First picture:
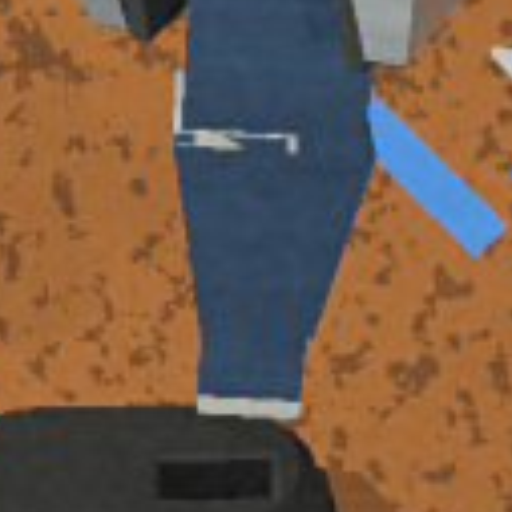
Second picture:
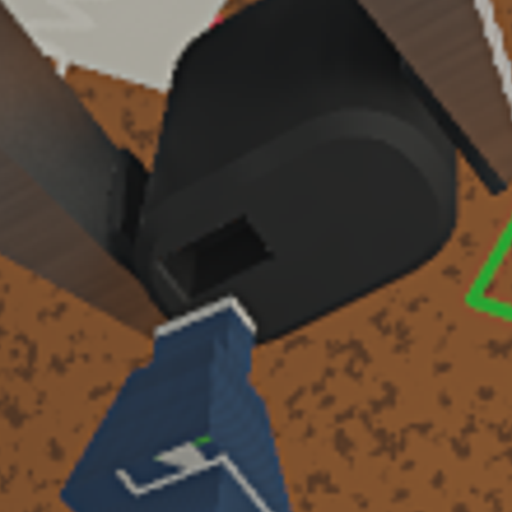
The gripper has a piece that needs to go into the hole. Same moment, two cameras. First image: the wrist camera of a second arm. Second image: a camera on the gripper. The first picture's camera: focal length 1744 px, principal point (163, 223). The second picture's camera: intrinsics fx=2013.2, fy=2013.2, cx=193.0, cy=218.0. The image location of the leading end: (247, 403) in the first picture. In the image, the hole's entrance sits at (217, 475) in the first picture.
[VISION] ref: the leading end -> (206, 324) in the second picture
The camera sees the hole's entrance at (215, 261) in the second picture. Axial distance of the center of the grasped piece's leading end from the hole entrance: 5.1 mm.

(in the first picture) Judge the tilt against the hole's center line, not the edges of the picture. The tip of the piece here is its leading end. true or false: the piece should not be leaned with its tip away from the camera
false
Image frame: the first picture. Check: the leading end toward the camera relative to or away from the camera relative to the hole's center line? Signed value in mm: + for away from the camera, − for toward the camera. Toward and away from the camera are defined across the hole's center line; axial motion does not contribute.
3.1
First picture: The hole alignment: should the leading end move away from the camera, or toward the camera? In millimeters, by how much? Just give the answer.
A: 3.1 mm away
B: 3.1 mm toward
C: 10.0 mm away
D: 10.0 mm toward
B
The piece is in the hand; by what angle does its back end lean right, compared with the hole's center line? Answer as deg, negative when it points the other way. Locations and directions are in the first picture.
3
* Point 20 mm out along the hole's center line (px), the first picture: (222, 268)
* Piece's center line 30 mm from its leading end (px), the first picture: (276, 59)
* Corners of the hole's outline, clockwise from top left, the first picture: (159, 457), (273, 455), (278, 495), (160, 496)
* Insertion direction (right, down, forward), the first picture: [0.00, 0.86, 0.51]
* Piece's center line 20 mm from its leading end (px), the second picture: (186, 474)
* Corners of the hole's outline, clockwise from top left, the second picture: (158, 263), (242, 219), (272, 259), (189, 302)
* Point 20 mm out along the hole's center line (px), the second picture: (195, 386)
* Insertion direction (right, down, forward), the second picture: [0.09, -0.52, 0.85]
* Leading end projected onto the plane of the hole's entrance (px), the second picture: (210, 294)
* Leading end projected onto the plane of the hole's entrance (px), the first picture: (245, 453)
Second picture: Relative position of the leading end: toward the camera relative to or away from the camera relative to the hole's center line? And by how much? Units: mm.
Away, 3.8 mm
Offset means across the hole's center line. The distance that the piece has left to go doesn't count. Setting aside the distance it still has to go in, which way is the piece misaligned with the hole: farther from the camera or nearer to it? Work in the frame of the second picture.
Farther
